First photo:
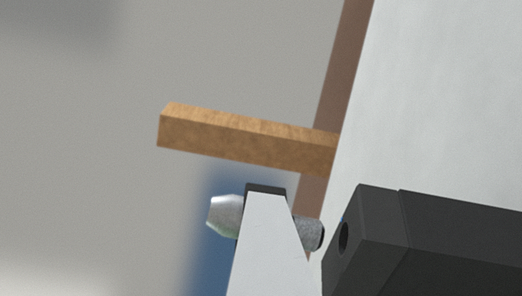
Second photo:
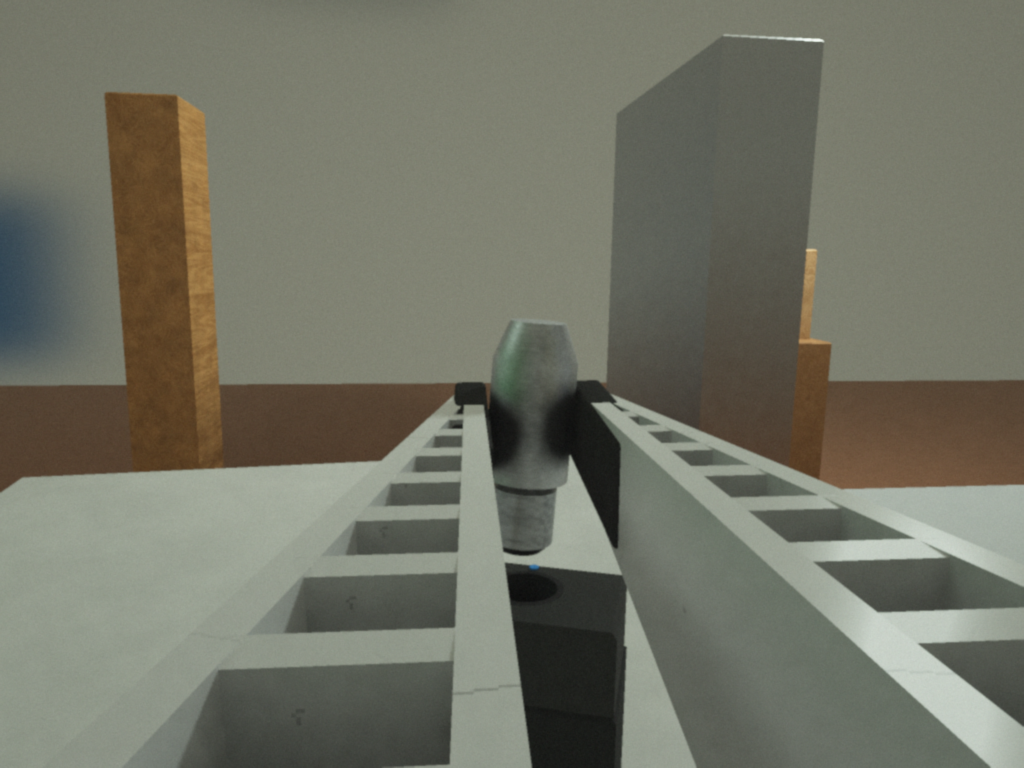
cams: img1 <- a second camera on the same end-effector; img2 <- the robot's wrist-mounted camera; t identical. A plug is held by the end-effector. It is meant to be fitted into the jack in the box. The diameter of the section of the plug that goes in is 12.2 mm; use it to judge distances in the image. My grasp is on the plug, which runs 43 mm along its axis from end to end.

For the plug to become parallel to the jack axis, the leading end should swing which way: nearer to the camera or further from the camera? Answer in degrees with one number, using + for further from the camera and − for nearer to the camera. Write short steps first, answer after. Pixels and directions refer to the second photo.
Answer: Leading end at (519, 547)
30 mm back along its center line: (532, 392)
If it were straight, that would be at (522, 392)
The difference has a component of 0.3 px further from the camera
At about 0.99 px/mm, that's 0.3 / 0.99 = 0.3 mm
Its back end leans asin(0.3 / 30) = 1° that way, so its leading end points nearer to the camera
Final answer: +1
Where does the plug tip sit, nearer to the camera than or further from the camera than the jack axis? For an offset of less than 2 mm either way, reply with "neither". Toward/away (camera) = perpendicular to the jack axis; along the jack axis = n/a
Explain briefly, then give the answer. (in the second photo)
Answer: The second photo: leading end at (519, 547), jack at (525, 587)
The first photo: leading end at (321, 237), jack at (343, 238)
Let g be the gap along the axis, d the offset away from the second photo's camera, and s the offset to the right in the second photo
s ≈ -1.2 mm
In the second photo it looks 7.4 mm out along the axis: 0.9 g + 0.43 d = 7.4
In the first photo it looks 1.0 mm across the axis (down is positive): -0.64 d - 0.77 s = 1.0
Solving: g = 8.3 mm, d = -0.1 mm
Final answer: neither
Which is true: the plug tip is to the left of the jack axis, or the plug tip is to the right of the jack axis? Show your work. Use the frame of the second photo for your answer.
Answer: Leading end at (519, 547), jack at (525, 587)
Gap along the axis ≈ 8.3 mm
Pushed straight in, it lands at (518, 587)
Its miss has a component of 6.3 px to the left
Scale that way ≈ 5.19 px/mm
Offset = 6.3 / 5.19 = 1.2 mm
Final answer: Left
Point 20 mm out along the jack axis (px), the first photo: (291, 229)
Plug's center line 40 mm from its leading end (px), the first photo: (217, 212)
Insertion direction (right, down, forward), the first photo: [0.98, 0.18, 0.05]
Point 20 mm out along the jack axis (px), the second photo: (527, 487)
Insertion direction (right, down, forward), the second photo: [-0.02, 0.99, 0.17]
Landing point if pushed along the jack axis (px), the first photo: (342, 241)
